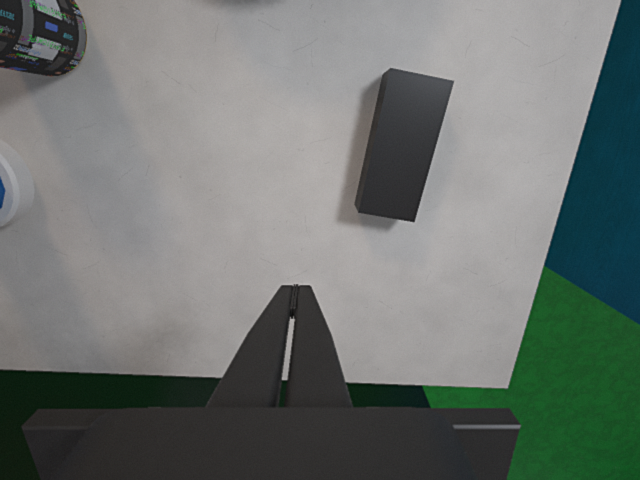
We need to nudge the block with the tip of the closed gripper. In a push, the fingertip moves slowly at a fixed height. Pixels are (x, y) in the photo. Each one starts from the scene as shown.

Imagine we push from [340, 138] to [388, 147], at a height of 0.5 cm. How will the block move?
It slides along with almost no turn.

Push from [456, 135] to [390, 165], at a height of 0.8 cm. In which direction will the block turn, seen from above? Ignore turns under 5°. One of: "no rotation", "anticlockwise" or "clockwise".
clockwise

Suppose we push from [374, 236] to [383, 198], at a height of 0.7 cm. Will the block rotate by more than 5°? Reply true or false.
false

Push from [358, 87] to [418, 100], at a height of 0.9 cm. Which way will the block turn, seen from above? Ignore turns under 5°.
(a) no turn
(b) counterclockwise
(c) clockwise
c

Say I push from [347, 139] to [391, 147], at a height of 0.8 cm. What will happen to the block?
It slides along with almost no turn.

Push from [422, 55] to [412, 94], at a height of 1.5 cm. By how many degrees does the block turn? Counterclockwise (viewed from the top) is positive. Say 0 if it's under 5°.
0

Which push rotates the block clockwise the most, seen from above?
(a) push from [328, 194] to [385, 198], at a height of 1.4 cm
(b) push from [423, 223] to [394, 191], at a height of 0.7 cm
(b)

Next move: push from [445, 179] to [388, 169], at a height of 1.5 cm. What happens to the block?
It slides, and turns clockwise by about 30° (seen from above).

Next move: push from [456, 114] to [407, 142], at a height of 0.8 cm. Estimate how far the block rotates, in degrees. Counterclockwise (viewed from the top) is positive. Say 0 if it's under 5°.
15

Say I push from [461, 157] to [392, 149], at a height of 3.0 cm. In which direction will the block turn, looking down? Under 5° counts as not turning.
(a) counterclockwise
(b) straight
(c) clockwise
b

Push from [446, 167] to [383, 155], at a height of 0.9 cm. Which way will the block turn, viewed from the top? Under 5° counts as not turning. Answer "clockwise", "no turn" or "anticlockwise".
clockwise

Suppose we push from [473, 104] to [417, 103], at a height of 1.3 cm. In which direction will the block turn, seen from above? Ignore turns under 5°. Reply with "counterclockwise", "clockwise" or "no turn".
counterclockwise

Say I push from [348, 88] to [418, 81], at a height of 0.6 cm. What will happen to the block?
It slides, and turns clockwise by about 30° (seen from above).
